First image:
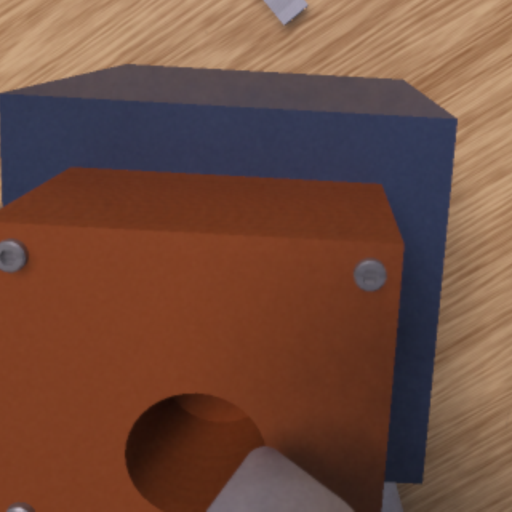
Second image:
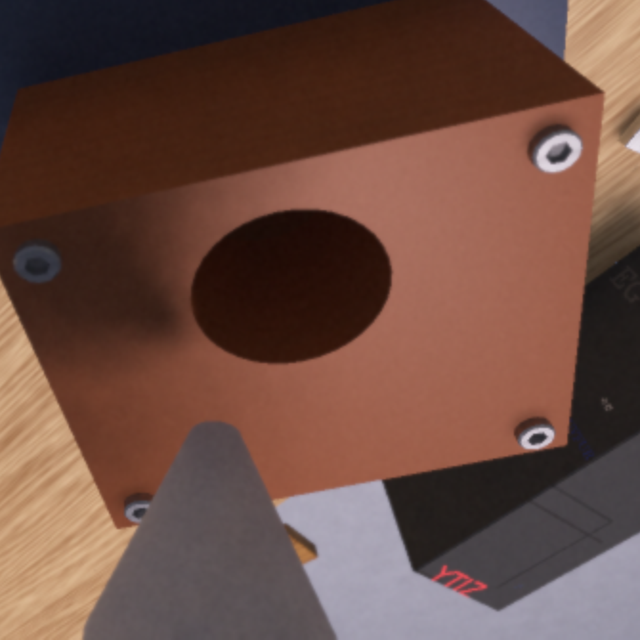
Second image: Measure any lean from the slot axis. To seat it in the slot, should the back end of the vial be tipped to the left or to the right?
right
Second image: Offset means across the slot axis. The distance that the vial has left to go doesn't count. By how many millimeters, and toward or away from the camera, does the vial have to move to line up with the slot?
9 mm toward the camera.
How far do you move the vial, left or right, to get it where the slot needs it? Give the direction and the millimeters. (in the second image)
13 mm right
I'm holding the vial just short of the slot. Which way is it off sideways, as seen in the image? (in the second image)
Left.
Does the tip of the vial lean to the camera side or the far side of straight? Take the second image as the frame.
It leans to the camera side, by 6°.
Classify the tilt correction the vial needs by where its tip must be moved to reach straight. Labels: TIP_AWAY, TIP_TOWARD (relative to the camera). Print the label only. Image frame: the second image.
TIP_AWAY
